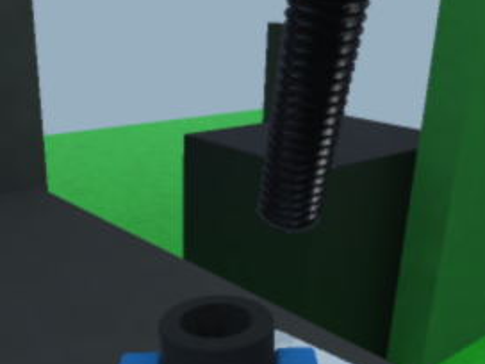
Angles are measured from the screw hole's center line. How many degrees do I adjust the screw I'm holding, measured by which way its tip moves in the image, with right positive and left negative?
7°
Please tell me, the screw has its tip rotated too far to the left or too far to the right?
Too far to the left.
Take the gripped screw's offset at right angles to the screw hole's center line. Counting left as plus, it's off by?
-18.1 mm
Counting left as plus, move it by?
18.1 mm
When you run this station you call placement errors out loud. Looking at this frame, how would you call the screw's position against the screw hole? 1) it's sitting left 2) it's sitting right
2
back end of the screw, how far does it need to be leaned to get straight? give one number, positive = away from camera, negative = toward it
+20°
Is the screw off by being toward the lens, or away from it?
Away from the lens, 15.8 mm.
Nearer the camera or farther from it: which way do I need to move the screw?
Nearer the camera.
